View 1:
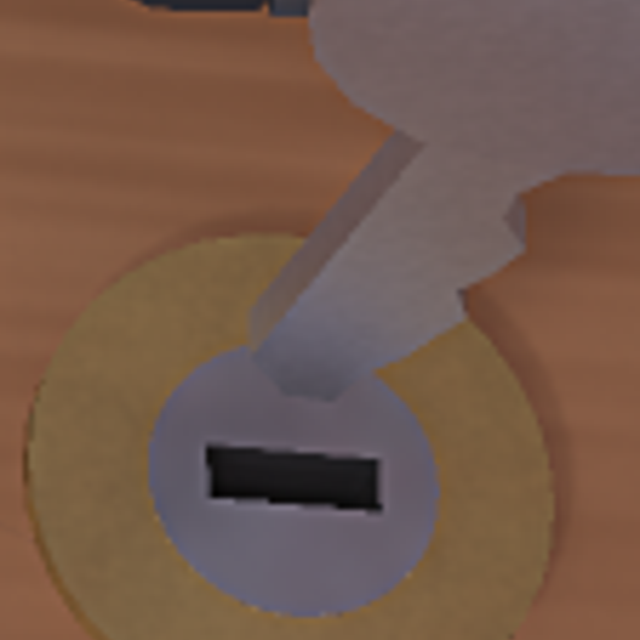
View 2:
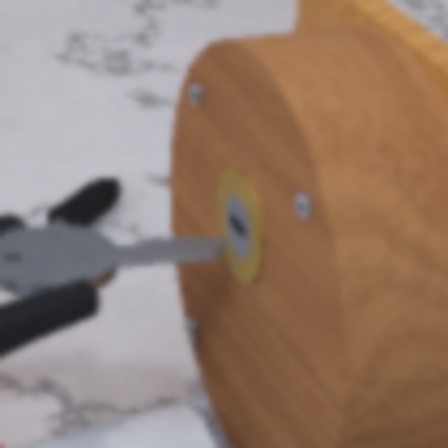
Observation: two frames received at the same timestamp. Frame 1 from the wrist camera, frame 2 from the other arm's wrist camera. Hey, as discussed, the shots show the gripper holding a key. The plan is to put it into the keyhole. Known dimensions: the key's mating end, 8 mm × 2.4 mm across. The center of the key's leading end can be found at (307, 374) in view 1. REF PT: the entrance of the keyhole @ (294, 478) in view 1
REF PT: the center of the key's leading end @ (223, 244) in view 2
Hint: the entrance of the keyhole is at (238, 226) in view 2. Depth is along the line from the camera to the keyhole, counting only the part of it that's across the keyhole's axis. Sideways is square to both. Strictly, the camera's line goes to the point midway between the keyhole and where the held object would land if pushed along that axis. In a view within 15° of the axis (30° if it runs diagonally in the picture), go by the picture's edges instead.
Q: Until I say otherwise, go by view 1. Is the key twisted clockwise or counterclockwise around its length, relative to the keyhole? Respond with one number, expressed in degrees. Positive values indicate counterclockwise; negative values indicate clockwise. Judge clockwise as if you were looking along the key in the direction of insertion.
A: 0
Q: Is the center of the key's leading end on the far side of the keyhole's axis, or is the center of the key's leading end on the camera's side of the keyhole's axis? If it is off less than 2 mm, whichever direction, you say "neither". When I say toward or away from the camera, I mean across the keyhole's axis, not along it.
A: far side
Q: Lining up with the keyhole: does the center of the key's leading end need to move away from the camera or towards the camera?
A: towards
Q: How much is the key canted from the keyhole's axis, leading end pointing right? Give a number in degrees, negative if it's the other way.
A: -6
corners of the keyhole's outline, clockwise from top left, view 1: (206, 444), (380, 459), (381, 512), (207, 497)
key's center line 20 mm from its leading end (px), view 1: (487, 166)
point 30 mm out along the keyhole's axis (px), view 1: (490, 158)
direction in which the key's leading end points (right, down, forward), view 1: [-0.29, 0.24, 0.93]
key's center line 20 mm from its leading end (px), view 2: (131, 253)
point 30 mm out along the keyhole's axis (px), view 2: (102, 246)
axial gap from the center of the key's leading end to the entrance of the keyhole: 3.3 mm
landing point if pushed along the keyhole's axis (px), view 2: (238, 242)
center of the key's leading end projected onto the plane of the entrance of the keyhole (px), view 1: (288, 406)
